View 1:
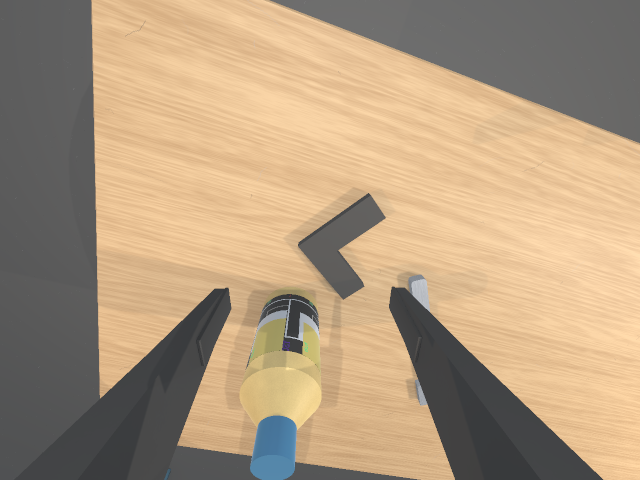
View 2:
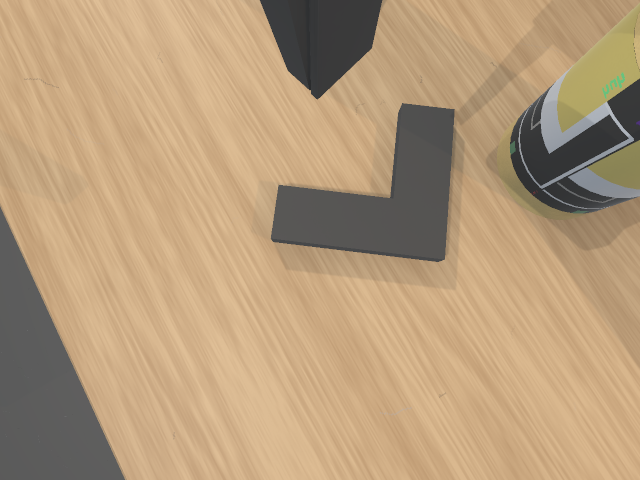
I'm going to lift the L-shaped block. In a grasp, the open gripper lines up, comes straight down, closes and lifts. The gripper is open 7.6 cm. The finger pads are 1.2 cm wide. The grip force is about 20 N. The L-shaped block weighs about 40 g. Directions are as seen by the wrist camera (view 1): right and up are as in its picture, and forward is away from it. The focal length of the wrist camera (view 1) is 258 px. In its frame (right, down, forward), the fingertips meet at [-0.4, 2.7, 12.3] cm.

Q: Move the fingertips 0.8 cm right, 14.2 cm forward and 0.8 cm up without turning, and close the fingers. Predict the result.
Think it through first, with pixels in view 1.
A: Open fingertips: [286, 259] and [360, 259]
Their height above the table: 1.8 cm
Way in: clear.
Between the pads: nothing. They close 0.7 cm short of it.
Answer: The fingers miss it, and close on air.

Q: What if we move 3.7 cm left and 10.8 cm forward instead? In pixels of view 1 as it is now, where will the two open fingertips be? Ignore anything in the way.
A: [231, 270] and [316, 270]

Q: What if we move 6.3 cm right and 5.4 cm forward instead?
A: [350, 280] and [460, 279]

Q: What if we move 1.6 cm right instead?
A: [264, 298] and [423, 297]
